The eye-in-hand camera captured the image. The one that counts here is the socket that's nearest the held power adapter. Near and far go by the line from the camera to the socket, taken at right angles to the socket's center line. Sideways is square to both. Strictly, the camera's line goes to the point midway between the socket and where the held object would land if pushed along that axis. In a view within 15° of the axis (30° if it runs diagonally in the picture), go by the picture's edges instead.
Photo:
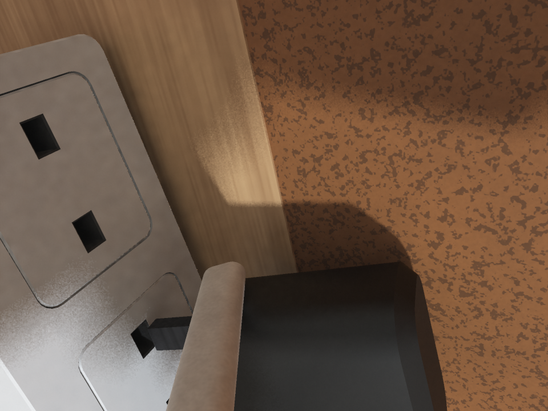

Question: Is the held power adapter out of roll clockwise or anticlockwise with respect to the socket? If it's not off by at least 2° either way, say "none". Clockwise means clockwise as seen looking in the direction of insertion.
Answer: Clockwise
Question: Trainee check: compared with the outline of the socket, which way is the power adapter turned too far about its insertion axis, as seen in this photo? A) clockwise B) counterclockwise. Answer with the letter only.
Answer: A
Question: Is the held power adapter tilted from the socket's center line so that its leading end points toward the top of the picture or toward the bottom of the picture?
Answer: Down
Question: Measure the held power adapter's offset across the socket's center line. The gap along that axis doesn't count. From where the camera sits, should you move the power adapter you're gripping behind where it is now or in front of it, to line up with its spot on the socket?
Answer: In front
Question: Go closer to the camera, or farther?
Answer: Closer.
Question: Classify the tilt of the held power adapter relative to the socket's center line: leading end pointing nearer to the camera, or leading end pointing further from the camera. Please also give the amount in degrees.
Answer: 6.3° nearer
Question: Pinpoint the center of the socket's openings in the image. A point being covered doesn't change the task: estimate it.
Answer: (162, 372)
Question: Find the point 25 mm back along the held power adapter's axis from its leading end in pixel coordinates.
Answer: (260, 369)
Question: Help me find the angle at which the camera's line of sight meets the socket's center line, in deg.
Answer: 45.6
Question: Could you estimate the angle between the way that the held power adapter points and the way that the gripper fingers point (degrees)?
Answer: 70.4
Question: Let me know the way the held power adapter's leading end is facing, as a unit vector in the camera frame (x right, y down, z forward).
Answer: [-0.91, 0.16, 0.39]
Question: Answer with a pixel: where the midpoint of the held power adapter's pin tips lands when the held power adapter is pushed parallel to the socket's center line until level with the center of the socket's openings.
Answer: (165, 369)
